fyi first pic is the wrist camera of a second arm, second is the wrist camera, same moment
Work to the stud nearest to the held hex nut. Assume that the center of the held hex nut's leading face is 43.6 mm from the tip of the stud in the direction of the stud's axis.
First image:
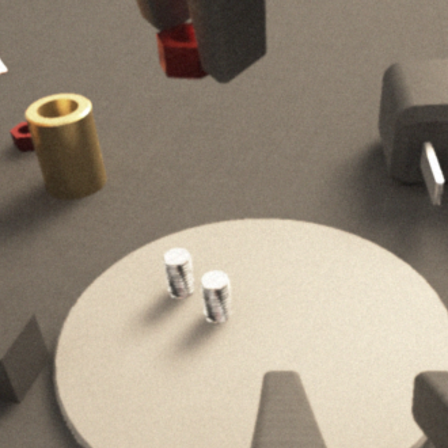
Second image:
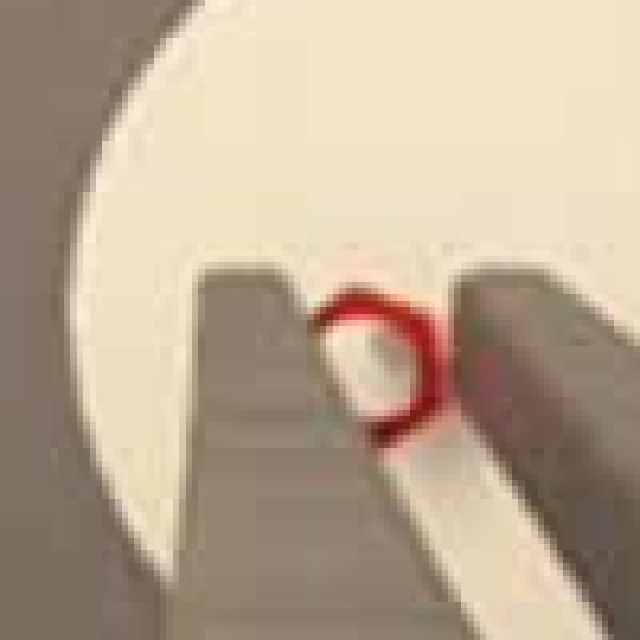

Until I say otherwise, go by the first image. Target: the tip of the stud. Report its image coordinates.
(214, 279)

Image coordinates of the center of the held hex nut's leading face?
(192, 66)

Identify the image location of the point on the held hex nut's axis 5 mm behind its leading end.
(189, 35)

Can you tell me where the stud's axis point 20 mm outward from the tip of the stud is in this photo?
(206, 196)

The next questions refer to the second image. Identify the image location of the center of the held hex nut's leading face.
(367, 366)

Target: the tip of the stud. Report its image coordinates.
(405, 340)

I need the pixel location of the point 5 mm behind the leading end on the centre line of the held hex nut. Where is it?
(363, 370)

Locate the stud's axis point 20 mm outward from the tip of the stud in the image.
(397, 353)

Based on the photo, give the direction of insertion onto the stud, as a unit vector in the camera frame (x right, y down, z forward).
[0.25, 0.03, 0.97]

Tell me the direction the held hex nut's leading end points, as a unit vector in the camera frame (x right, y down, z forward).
[0.25, 0.04, 0.97]

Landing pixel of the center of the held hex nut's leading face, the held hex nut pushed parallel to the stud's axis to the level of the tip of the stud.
(391, 333)

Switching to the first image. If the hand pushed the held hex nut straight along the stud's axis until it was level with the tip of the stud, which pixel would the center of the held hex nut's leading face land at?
(213, 275)
